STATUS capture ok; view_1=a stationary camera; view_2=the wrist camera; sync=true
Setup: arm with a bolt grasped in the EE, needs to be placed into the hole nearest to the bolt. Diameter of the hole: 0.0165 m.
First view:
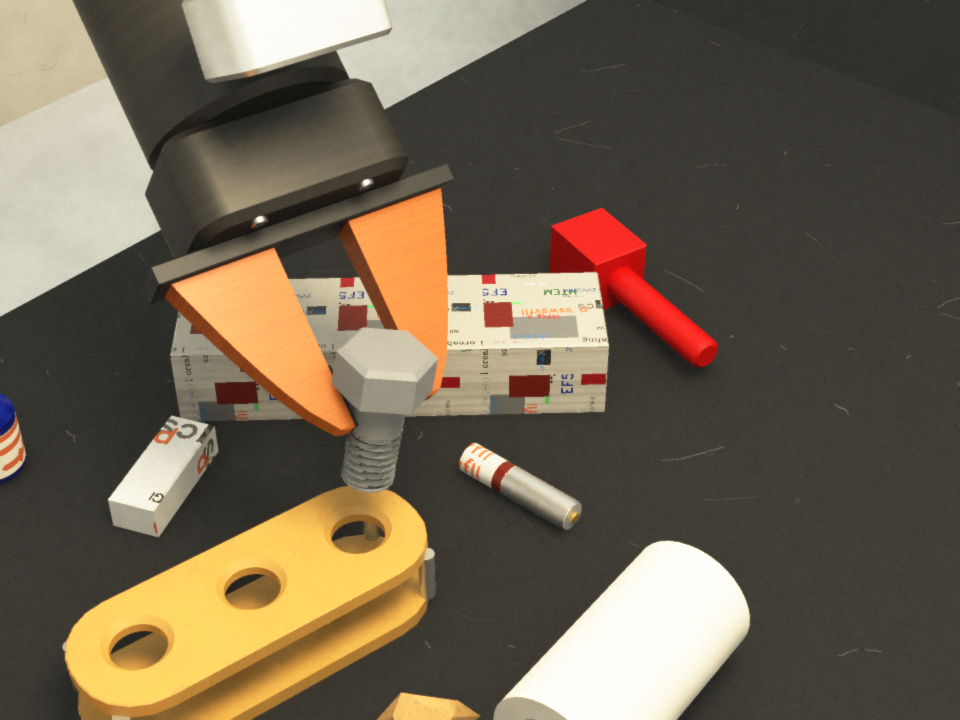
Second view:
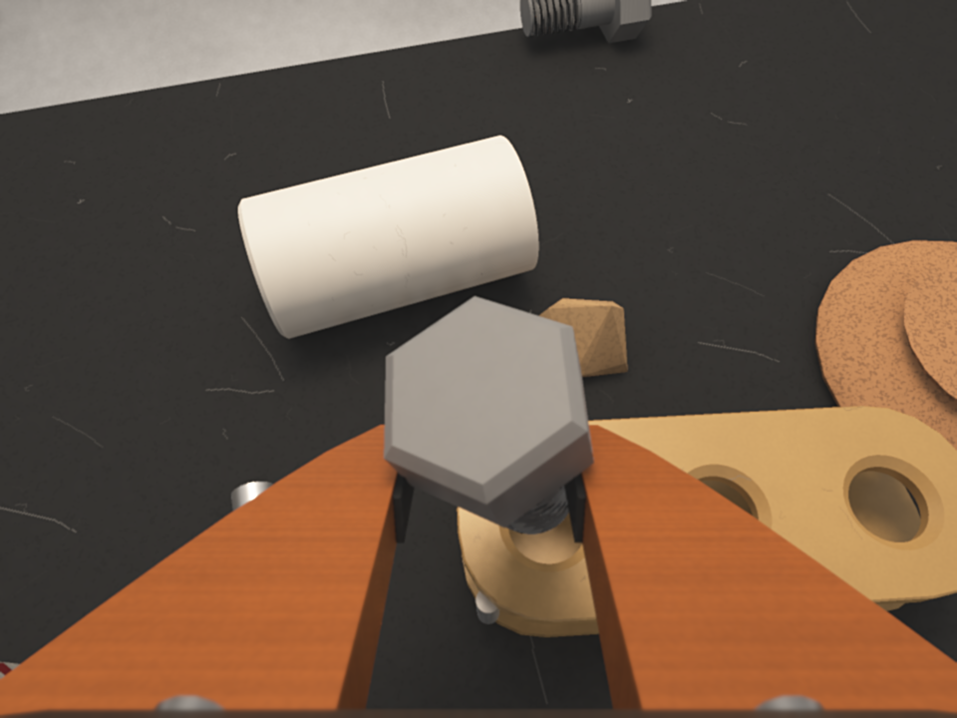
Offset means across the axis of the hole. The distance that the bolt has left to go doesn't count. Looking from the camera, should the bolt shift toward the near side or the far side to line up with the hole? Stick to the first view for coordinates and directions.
Near side
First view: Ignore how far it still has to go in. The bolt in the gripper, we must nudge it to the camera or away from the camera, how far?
To the camera, 1.9 mm.
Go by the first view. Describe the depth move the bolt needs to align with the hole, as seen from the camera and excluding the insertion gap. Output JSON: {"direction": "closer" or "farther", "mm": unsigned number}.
{"direction": "closer", "mm": 1.9}
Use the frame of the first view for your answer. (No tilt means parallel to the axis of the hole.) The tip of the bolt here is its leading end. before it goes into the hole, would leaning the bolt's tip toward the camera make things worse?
yes
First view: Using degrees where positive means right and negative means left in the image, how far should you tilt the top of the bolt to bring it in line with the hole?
-11°
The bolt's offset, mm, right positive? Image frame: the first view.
3.9 mm
